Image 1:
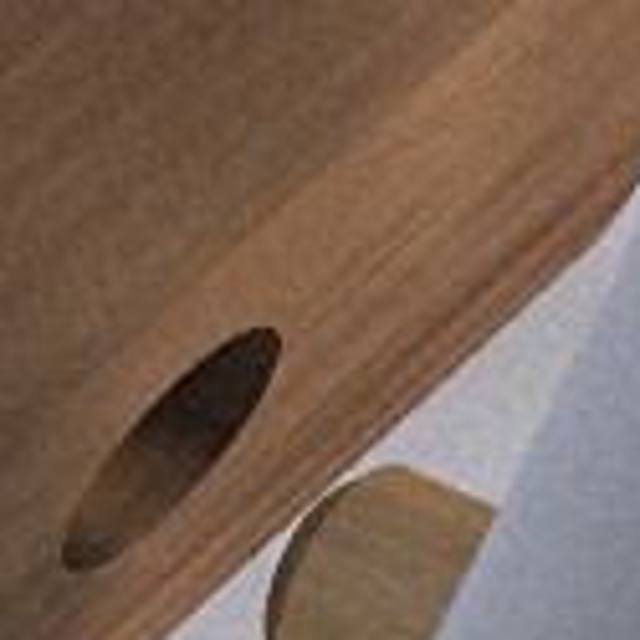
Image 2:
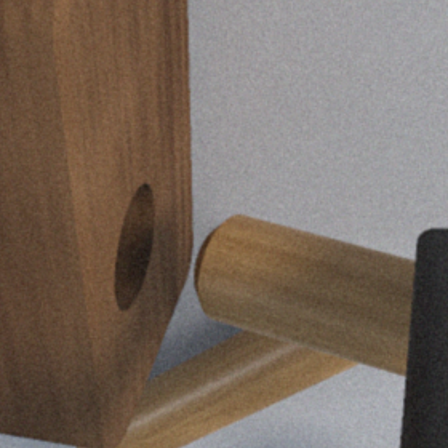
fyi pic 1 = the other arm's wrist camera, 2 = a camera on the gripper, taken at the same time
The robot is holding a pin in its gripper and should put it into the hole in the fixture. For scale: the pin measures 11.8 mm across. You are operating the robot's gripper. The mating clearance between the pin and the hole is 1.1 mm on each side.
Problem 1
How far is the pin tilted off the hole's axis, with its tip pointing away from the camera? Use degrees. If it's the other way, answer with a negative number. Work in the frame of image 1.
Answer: 12
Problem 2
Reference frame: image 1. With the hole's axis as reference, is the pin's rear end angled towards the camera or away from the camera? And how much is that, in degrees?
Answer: towards, 12°
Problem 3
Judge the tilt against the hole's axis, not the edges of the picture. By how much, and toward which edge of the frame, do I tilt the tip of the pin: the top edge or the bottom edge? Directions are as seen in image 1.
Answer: 15° toward the top edge
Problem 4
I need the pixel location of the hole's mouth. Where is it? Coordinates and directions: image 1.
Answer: (172, 449)
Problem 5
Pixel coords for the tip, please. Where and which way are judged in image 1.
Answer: (317, 573)
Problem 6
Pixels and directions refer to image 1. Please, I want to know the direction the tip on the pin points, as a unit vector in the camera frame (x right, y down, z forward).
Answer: [-0.77, -0.33, 0.55]
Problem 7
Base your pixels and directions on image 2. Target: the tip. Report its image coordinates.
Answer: (214, 263)
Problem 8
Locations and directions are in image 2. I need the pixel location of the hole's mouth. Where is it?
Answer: (135, 247)
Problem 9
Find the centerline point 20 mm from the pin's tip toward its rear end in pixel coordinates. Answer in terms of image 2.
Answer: (382, 310)
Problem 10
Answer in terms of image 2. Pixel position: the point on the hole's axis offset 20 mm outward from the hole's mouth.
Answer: (318, 279)
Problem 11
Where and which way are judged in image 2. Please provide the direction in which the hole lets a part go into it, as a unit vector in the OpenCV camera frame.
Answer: [-0.98, -0.17, -0.04]
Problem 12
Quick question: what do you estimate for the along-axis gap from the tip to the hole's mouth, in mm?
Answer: 8.7 mm
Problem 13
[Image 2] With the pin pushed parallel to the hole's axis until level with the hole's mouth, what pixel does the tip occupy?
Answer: (135, 249)
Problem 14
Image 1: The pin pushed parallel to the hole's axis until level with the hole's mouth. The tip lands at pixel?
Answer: (172, 446)
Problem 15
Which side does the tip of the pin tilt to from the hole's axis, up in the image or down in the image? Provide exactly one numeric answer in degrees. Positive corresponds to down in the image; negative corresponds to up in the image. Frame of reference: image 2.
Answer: -5
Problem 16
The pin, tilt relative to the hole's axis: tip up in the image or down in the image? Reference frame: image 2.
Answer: up
